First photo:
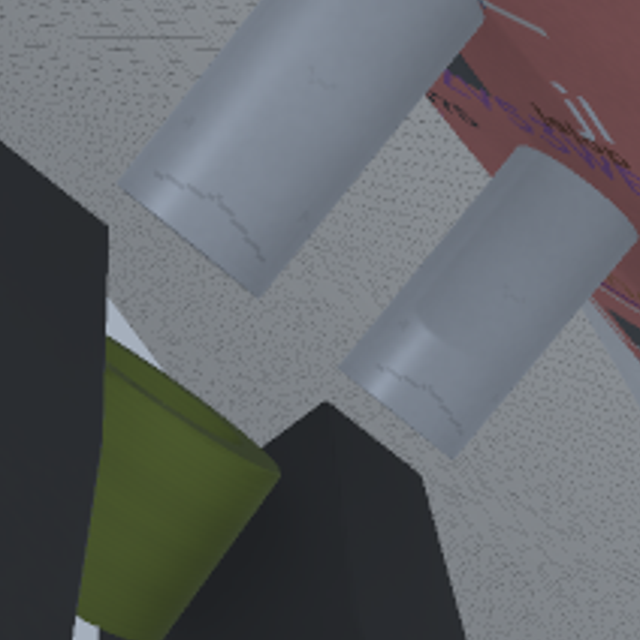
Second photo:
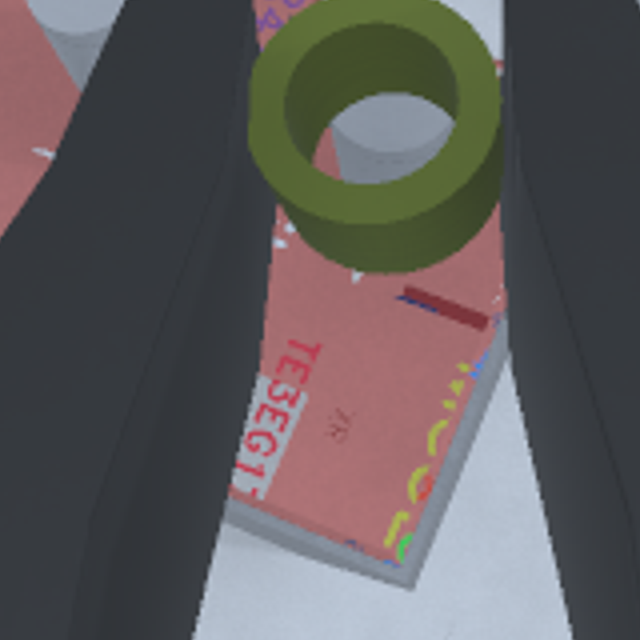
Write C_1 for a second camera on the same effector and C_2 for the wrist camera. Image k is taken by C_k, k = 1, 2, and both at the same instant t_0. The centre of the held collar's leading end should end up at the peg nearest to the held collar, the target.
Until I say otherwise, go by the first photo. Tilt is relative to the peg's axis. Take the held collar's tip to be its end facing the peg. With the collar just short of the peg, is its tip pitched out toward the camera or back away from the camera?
Out toward the camera
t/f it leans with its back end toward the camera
false
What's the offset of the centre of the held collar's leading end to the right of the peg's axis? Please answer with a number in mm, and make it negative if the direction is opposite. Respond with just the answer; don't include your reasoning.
4
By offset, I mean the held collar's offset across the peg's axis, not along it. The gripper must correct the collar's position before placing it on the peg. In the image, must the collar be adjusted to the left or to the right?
To the left
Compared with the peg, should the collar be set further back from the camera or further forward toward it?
Further back
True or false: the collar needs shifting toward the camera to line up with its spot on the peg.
False
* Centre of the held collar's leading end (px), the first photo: (158, 385)
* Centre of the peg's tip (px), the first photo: (187, 241)
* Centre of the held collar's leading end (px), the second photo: (390, 164)
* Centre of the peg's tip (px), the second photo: (392, 89)
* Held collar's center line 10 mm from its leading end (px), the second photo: (375, 117)
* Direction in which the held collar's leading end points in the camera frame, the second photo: [0.08, 0.39, 0.92]
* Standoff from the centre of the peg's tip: 8 mm
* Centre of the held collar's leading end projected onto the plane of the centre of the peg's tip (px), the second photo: (394, 198)
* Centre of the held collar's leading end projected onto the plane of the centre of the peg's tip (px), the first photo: (241, 282)
